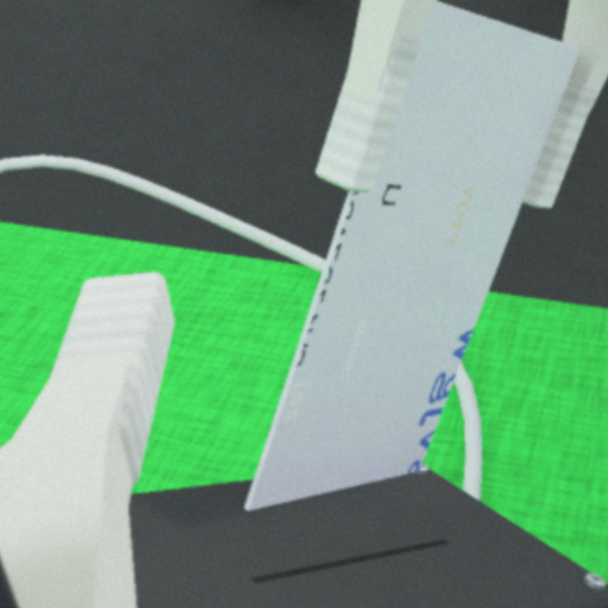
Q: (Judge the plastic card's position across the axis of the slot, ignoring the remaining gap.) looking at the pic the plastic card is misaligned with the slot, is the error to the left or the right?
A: to the left

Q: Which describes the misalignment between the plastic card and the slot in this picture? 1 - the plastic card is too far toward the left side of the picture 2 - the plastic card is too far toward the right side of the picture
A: 1

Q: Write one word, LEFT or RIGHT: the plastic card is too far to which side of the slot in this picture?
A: LEFT

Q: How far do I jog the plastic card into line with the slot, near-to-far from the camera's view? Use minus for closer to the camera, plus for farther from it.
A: -7.3 mm

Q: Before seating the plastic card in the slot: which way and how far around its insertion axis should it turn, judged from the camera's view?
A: clockwise 5°
